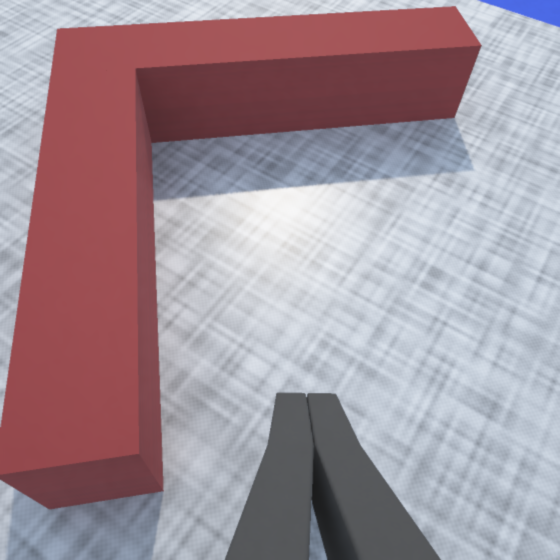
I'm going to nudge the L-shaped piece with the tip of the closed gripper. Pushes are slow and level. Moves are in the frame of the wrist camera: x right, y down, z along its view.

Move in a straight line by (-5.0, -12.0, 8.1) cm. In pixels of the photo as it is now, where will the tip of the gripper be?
(172, 67)

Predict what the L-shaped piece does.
It slides along with almost no turn.

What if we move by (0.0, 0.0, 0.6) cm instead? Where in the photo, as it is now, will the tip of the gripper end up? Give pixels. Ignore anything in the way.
(304, 413)
